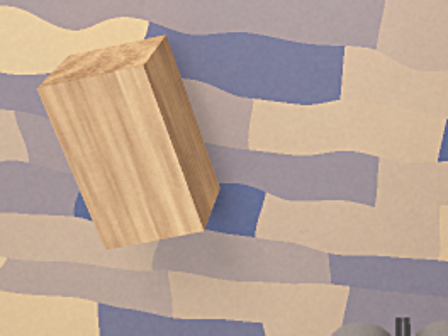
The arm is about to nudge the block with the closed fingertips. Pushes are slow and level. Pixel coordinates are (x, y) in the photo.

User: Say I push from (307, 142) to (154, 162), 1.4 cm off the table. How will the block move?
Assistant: It slides, and turns clockwise by about 30° (seen from above).
